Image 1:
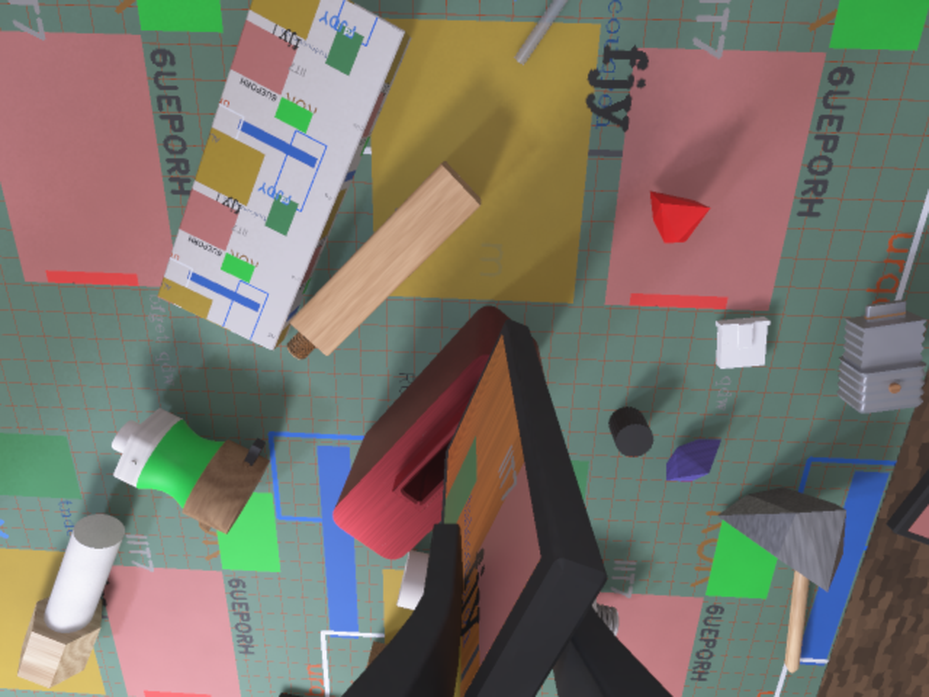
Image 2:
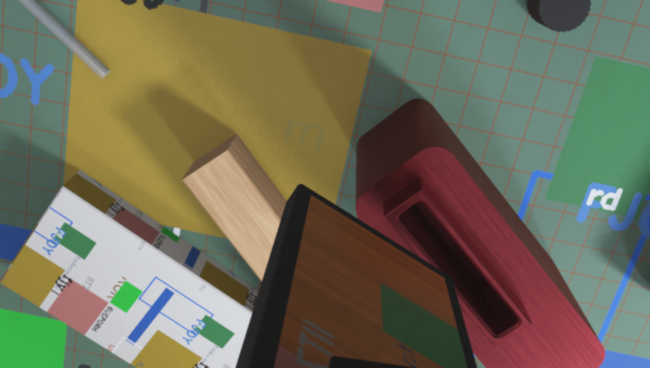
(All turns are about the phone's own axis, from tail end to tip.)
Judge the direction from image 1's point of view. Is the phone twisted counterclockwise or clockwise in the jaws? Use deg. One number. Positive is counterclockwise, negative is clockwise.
-25
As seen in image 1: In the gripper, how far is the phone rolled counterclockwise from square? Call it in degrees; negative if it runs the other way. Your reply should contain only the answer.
-25
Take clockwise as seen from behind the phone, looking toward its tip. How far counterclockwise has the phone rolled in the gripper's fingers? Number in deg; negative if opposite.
-25
